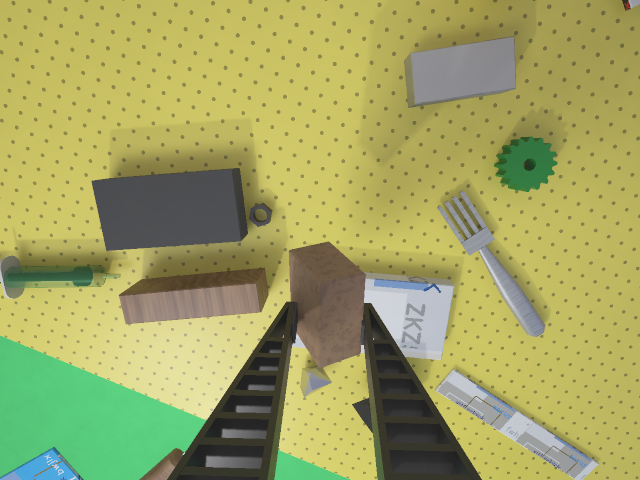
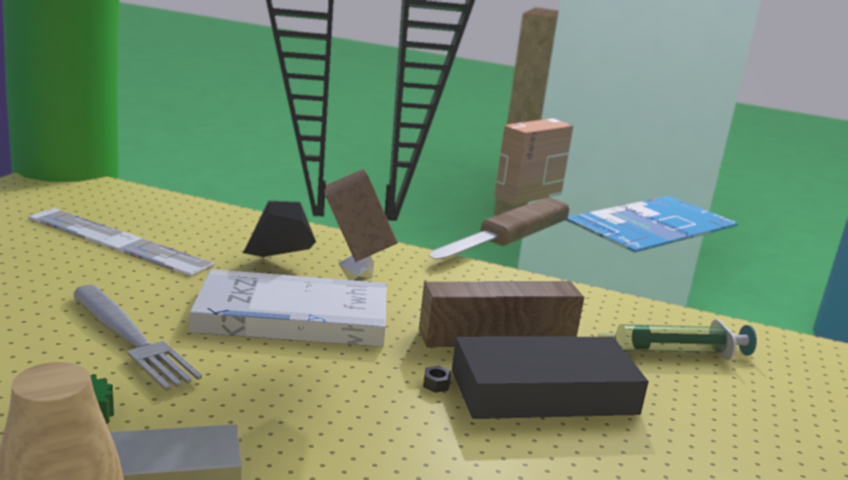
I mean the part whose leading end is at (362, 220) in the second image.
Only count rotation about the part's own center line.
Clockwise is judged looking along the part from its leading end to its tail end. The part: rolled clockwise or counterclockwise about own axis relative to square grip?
Counterclockwise
